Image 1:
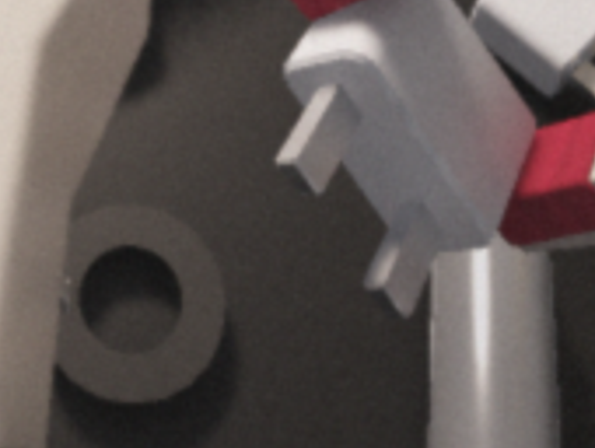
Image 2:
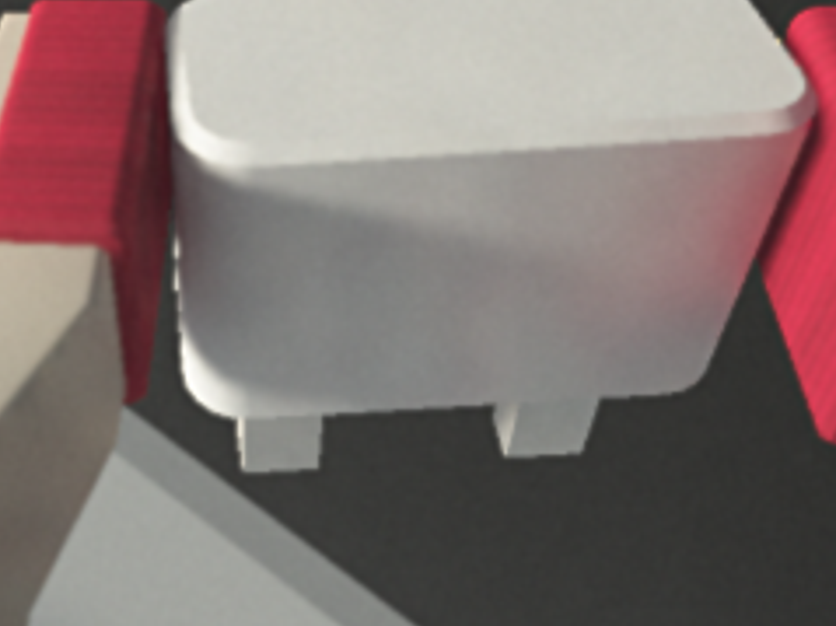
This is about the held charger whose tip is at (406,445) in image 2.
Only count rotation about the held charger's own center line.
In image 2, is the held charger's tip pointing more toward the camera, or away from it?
Away
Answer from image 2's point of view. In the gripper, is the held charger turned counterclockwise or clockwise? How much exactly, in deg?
Counterclockwise, 9 deg
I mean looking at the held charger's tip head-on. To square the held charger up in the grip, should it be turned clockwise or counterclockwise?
Counterclockwise
